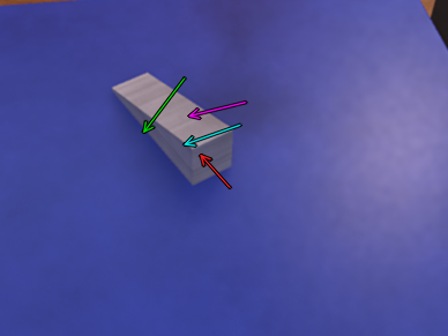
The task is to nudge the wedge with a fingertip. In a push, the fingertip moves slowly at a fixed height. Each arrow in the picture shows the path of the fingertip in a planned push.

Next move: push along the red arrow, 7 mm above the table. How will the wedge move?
It slides along with almost no turn.
